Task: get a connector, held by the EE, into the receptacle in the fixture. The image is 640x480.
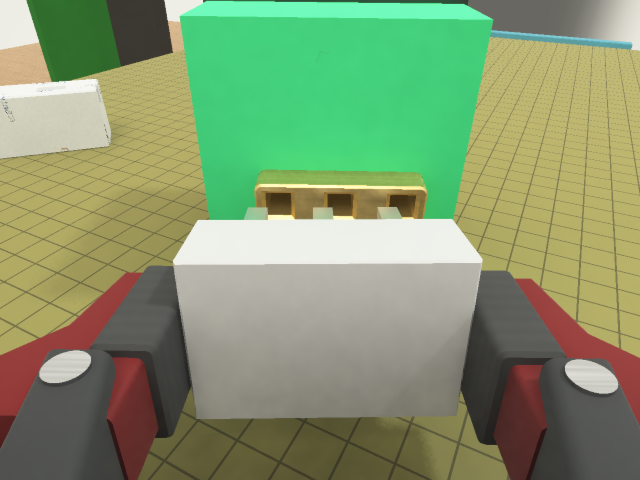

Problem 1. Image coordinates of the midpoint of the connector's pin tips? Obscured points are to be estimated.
(322, 245)
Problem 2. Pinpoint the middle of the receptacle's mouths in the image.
(339, 233)
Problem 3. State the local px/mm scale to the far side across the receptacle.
4.2
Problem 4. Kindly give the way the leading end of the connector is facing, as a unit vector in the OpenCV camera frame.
[-0.02, -0.41, 0.91]
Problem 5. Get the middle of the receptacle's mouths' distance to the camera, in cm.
9.2 cm
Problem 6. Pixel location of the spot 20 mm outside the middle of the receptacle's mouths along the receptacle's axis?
(340, 299)
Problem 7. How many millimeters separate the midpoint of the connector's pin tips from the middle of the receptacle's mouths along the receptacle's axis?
4.6 mm
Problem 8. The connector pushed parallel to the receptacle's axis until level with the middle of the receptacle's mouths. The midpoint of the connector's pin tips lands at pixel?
(322, 232)
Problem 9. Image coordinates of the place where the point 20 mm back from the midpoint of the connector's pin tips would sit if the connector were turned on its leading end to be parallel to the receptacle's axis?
(320, 318)
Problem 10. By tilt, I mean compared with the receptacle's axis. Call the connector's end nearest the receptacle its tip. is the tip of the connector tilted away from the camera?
yes
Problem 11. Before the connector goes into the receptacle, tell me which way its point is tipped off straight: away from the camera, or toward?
Away
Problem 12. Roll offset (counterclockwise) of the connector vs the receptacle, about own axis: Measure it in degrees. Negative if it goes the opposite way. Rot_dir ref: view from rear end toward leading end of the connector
0
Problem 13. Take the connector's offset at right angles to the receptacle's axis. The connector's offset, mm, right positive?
-3.3 mm
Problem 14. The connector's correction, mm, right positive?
3.3 mm
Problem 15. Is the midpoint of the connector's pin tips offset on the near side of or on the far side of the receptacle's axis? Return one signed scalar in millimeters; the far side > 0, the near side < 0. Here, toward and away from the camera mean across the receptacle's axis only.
-0.1
